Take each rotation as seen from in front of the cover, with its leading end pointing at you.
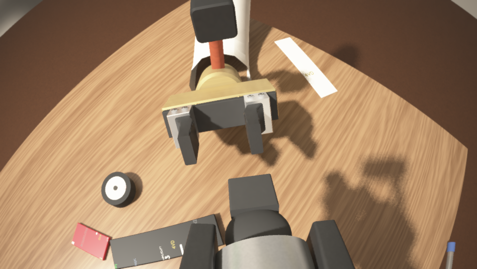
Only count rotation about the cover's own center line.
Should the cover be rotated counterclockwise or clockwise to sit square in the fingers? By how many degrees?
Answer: 6° counterclockwise
